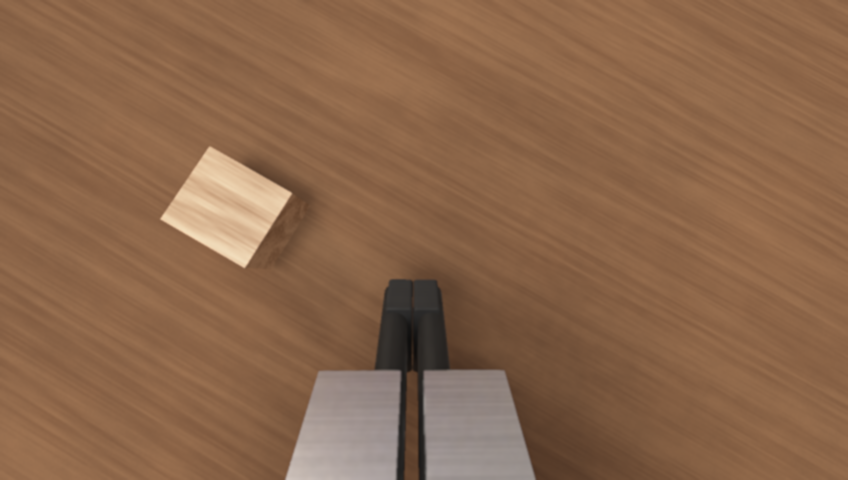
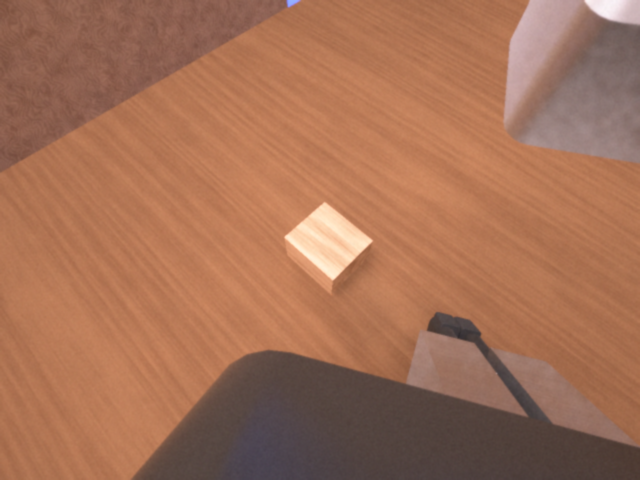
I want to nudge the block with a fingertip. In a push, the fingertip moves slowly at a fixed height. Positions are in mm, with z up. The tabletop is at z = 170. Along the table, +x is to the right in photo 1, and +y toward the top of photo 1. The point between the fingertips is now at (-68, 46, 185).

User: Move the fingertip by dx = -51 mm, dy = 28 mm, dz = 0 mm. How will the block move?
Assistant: It slides along with almost no turn.

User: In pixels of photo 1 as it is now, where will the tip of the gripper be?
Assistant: (267, 228)

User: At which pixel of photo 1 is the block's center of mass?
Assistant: (242, 211)

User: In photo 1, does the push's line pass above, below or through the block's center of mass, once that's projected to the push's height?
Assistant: Through it
